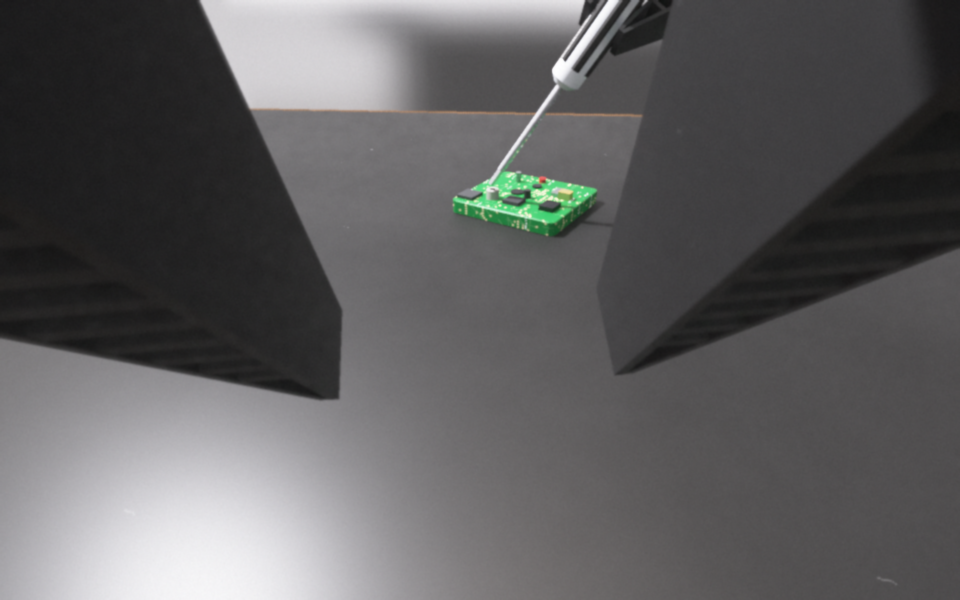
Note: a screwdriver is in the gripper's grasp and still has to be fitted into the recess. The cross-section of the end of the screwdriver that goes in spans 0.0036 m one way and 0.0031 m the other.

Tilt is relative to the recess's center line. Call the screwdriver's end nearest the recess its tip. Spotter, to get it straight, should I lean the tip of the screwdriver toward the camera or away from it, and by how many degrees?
Toward the camera, 14.0°
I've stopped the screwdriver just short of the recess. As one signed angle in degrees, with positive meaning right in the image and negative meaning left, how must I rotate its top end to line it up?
-30.8°
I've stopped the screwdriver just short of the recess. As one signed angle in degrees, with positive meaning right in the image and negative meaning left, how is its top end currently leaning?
30.8°
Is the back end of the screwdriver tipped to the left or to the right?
right
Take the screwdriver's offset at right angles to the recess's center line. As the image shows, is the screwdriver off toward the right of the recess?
No
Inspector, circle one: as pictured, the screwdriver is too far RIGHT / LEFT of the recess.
Left
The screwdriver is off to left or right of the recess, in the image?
Left
